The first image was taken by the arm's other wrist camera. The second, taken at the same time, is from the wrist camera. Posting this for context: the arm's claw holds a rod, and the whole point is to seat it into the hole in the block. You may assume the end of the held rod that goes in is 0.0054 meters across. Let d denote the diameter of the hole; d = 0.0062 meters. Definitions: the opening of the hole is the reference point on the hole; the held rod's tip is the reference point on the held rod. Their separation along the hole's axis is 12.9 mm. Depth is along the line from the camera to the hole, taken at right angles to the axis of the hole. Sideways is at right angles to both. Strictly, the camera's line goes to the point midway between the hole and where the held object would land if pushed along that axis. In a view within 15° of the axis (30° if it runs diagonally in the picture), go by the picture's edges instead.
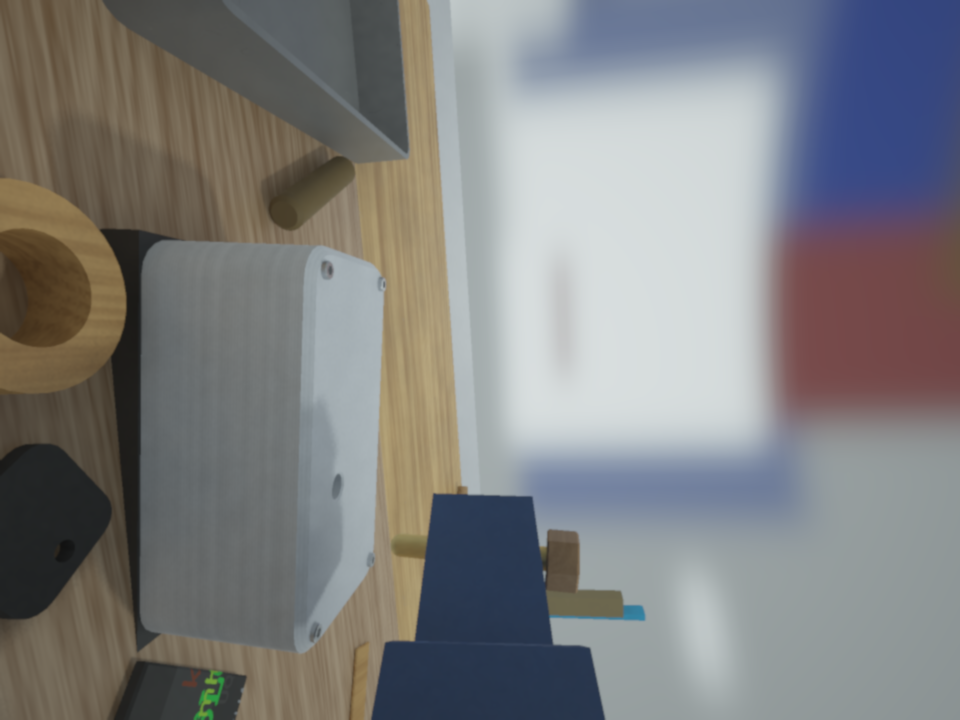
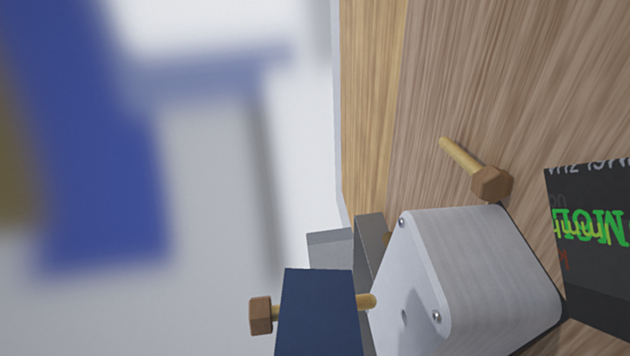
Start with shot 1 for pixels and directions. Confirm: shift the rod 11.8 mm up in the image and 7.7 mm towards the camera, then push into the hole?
Yes. It's already straight, so go ahead.
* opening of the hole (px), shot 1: (338, 486)
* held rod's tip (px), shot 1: (391, 543)
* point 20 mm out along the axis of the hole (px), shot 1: (419, 494)
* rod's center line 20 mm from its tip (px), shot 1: (472, 551)
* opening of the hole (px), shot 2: (403, 318)
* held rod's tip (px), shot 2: (376, 300)
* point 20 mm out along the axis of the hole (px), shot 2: (353, 323)
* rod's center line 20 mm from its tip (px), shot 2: (321, 307)
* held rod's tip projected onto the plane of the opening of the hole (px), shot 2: (410, 296)
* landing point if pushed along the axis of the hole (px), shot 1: (340, 538)

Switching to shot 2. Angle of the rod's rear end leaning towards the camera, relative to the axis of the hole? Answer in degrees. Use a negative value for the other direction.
-1

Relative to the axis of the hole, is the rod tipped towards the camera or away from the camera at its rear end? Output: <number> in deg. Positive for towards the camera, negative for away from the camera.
-1
